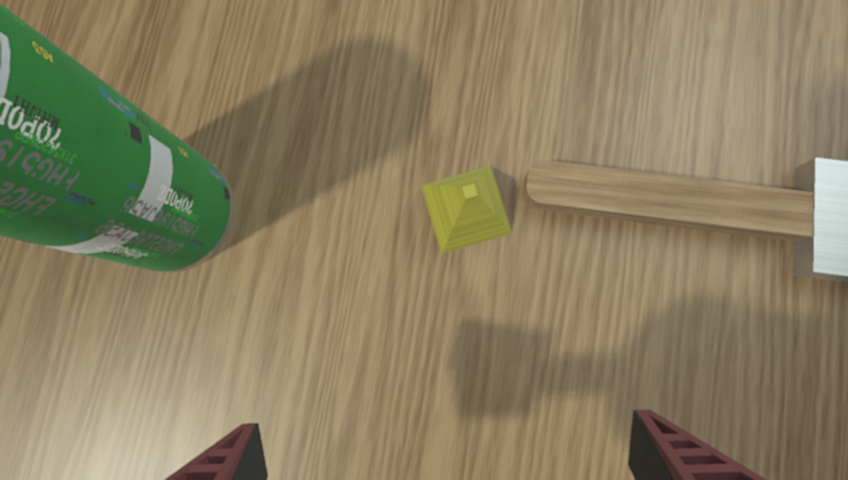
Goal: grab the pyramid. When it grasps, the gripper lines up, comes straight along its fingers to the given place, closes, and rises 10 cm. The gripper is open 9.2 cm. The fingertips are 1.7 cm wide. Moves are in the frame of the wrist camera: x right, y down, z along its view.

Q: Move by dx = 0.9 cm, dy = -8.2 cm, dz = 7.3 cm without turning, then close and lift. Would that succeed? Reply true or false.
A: false

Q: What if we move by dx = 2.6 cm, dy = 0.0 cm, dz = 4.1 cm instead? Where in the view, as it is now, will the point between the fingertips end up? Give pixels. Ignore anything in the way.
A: (520, 397)

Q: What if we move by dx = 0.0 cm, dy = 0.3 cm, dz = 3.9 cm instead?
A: (440, 407)

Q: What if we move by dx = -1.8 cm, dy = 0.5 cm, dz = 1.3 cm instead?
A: (377, 445)

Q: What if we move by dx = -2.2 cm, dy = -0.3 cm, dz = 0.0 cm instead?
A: (359, 430)
